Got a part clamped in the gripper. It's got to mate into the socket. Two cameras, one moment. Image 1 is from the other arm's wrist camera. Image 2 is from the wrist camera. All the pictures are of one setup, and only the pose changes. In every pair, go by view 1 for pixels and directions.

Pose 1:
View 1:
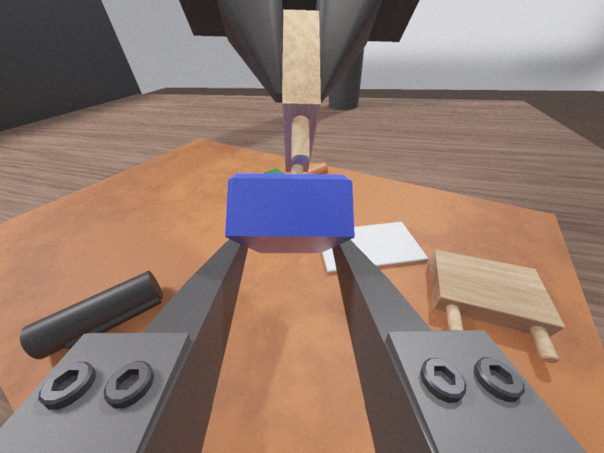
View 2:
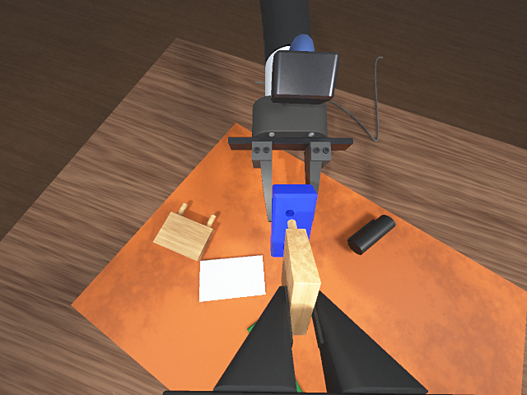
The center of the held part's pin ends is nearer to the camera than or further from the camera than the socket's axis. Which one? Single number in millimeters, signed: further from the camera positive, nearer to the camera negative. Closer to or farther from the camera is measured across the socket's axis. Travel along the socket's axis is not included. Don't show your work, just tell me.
0
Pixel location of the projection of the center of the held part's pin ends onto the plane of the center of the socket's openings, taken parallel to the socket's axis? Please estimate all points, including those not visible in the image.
[298, 205]

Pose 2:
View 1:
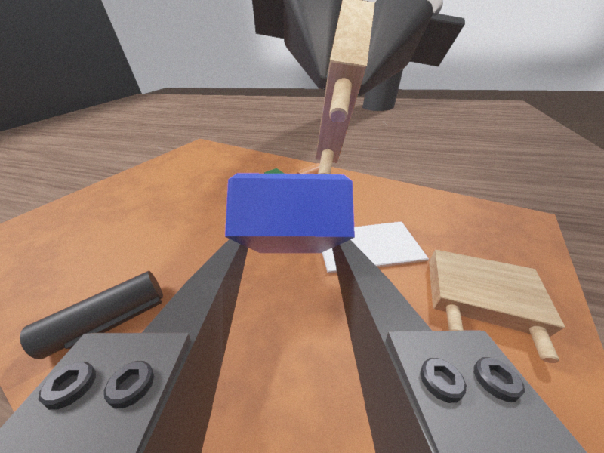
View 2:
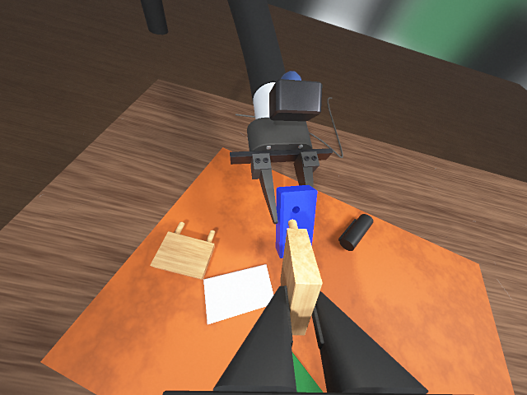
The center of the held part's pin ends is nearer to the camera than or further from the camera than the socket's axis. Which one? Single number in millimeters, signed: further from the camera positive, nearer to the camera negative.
-2
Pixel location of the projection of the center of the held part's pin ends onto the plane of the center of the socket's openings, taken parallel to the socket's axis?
[330, 203]
